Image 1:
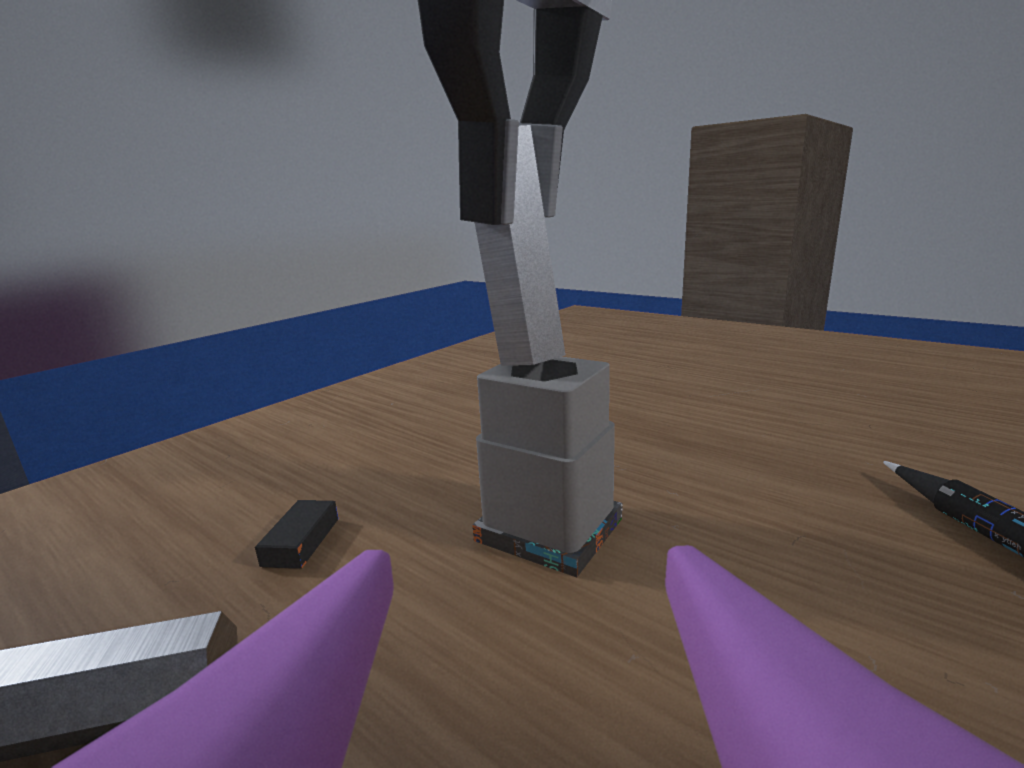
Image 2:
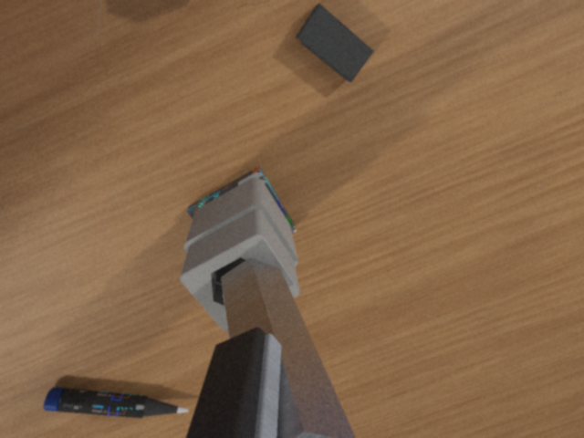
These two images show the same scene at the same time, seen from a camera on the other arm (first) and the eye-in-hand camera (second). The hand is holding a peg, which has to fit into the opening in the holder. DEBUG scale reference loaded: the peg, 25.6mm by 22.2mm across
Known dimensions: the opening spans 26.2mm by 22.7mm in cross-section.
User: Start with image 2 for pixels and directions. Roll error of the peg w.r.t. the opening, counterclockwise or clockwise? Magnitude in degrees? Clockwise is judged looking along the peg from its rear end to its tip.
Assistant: counterclockwise, 2°
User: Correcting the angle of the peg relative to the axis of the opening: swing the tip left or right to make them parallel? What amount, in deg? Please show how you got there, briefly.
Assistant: Tip at (252, 287)
50 mm back along its center line: (280, 390)
If it were straight, that would be at (254, 403)
The difference has a component of 26.3 px right
At about 3.91 px/mm, that's 26.3 / 3.91 = 6.7 mm
Its rear end leans asin(6.7 / 50) = 8° that way, so its tip points left
Answer: right, 8°
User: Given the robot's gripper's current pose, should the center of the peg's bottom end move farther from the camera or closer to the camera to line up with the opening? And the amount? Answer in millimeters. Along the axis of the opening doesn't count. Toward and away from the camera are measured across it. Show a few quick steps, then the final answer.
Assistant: Image 2: tip at (252, 287), opening at (241, 286)
Image 1: tip at (532, 356), opening at (544, 369)
Let g be the gap along the axis, d the offset away from image 2's camera, and s the offset to the right in image 2
s ≈ 4.1 mm
In image 2 it looks 0.4 mm out along the axis: 0.58 g + 0.81 d - 0.02 s = 0.4
In image 1 it looks 4.5 mm out along the axis: 0.95 g + 0.14 d + 0.27 s = 4.5
Solving: g = 3.9 mm, d = -2.2 mm
Answer: farther, 2.2 mm
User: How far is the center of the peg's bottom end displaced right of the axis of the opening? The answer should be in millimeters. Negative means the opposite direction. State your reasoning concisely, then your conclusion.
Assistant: Tip at (252, 287), opening at (241, 286)
Gap along the axis ≈ 3.9 mm
Pushed straight in, it lands at (252, 281)
Its miss has a component of 10.6 px right
Scale that way ≈ 2.59 px/mm
Offset = 10.6 / 2.59 = 4.1 mm
Answer: +4.1
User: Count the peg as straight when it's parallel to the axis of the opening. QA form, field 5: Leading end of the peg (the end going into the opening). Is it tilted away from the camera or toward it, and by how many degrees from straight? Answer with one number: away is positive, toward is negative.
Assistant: 4°
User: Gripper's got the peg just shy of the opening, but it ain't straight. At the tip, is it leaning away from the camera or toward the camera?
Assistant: Away
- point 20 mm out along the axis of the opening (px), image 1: (542, 312)
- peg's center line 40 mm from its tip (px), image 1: (513, 240)
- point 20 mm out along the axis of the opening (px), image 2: (240, 321)
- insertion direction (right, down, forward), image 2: [-0.11, -0.43, 0.90]
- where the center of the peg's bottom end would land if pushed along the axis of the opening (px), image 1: (533, 367)
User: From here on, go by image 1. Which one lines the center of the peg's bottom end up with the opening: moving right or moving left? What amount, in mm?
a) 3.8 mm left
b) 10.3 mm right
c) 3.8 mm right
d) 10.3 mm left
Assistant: c
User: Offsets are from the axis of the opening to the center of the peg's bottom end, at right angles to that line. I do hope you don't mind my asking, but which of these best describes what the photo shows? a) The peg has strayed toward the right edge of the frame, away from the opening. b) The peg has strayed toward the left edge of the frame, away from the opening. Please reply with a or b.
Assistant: b
